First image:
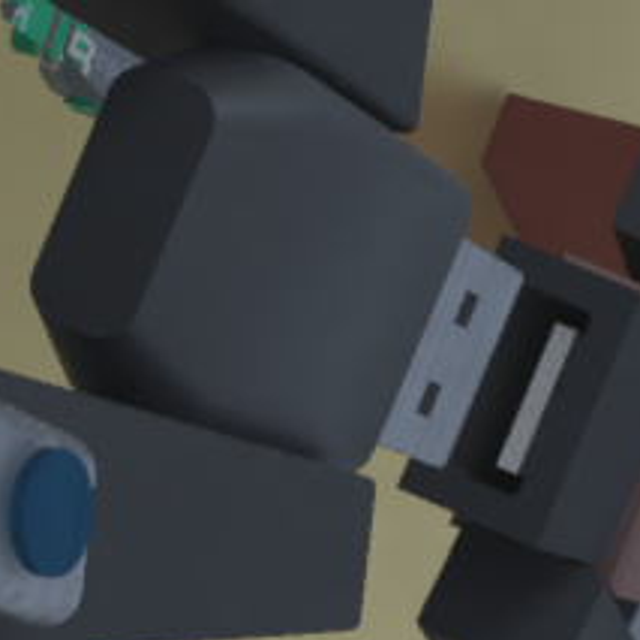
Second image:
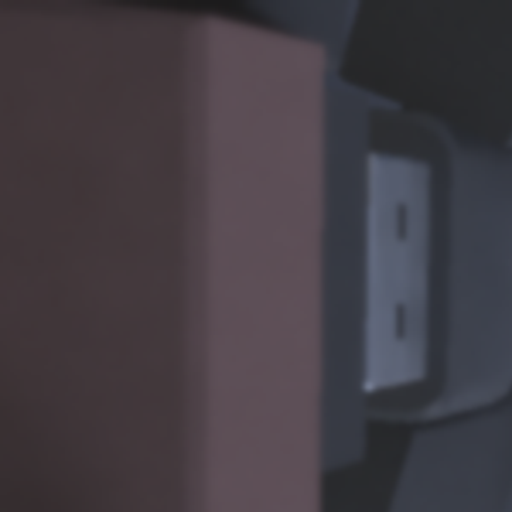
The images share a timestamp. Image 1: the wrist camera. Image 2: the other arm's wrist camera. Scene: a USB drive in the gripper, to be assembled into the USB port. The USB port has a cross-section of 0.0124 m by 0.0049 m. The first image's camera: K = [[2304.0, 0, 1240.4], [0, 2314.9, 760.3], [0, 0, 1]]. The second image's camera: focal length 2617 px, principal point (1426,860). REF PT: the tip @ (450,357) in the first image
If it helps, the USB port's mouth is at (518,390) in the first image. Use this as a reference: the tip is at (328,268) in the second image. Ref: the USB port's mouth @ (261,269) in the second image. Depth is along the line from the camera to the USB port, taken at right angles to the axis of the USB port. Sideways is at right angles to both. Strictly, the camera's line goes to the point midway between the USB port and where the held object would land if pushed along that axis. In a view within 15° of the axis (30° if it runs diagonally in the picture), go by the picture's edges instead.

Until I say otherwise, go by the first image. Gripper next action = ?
It's lined up and straight, so push it straight in.
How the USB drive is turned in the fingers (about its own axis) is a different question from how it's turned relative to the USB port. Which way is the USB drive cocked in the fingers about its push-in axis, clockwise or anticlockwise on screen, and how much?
clockwise, 16°
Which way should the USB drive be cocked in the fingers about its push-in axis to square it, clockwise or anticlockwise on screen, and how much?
anticlockwise, 16°
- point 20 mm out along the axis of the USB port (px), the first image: (386,329)
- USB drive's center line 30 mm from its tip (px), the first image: (190,233)
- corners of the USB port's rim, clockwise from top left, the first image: (521,282), (594,313), (516,499), (443,468)
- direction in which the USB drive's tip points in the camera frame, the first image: [0.04, 0.01, 1.00]
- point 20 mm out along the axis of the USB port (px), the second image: (370,265)
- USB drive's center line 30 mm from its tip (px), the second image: (459,264)
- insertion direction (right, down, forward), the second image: [0.13, 0.23, -0.96]
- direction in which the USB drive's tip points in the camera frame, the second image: [0.13, 0.23, -0.97]
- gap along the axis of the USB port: 11 mm
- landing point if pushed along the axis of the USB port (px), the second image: (262,271)
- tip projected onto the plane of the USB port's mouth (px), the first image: (520,389)
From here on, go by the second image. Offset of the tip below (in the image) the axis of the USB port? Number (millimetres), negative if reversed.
0
